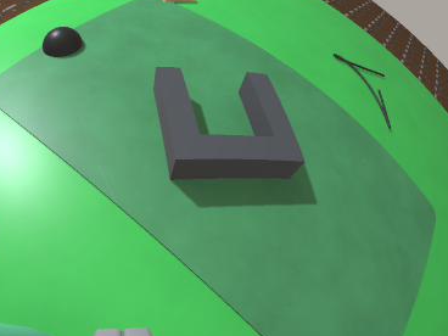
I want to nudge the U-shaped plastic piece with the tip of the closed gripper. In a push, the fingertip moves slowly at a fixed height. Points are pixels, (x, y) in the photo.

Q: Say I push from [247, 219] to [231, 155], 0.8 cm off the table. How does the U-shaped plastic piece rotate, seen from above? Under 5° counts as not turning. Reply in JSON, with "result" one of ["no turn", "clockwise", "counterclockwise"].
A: {"result": "no turn"}
